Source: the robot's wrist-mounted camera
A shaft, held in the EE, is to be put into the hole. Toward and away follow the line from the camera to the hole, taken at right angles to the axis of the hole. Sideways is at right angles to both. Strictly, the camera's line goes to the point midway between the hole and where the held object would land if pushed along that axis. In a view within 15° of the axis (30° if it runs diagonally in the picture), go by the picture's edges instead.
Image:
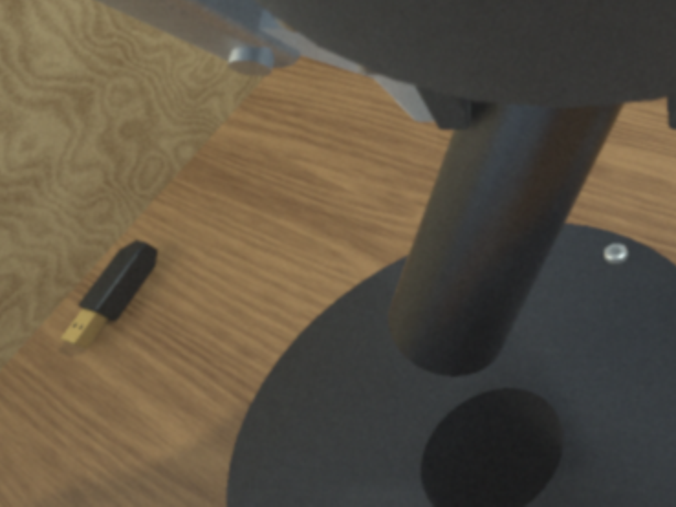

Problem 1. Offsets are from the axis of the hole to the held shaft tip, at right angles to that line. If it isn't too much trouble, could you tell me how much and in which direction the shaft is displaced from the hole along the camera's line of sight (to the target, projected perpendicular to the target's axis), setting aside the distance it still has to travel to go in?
17.3 mm away from the camera
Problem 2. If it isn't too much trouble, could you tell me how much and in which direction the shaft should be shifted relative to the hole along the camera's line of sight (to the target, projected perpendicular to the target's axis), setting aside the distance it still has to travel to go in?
17.3 mm toward the camera
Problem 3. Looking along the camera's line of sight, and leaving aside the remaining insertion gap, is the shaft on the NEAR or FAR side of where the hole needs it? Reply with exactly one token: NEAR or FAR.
FAR
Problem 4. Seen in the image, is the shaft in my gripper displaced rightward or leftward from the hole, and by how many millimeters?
Leftward, 1.7 mm
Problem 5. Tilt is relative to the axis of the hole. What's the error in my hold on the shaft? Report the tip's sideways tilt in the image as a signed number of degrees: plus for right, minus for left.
-26°
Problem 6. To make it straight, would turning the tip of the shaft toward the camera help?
Yes
